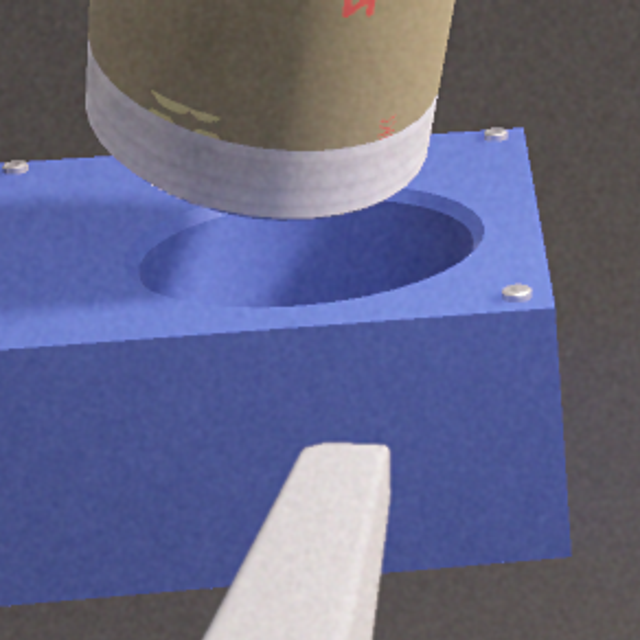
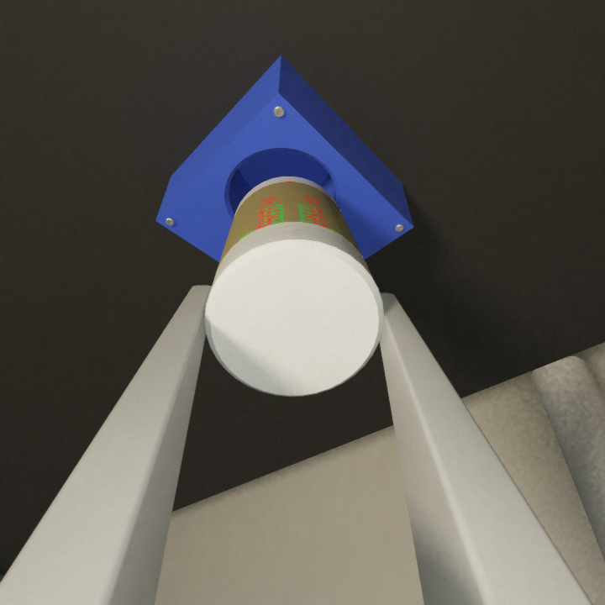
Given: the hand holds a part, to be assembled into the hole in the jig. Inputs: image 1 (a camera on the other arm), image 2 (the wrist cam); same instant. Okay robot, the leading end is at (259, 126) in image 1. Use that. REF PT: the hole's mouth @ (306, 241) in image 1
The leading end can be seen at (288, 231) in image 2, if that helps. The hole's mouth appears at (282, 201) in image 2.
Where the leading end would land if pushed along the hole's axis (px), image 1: (275, 242)
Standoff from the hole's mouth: 19.8 mm
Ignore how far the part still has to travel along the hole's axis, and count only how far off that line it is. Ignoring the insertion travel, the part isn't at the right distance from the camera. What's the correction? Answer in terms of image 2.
Bring it closer to the camera.
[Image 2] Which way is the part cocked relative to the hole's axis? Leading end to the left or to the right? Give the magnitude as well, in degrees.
Left, 1 degree
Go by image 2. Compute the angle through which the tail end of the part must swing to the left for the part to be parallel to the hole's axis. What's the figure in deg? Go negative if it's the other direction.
1
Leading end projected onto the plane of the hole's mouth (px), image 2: (289, 207)
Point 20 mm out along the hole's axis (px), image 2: (281, 225)
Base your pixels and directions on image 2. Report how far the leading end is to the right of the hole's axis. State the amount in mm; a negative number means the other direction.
3.5
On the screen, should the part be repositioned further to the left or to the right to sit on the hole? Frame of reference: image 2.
It should be repositioned further to the left.
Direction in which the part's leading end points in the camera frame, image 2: [-0.05, -0.44, 0.90]
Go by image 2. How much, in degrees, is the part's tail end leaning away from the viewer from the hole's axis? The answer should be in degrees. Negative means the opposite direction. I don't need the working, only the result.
-22
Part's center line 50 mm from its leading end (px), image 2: (291, 270)
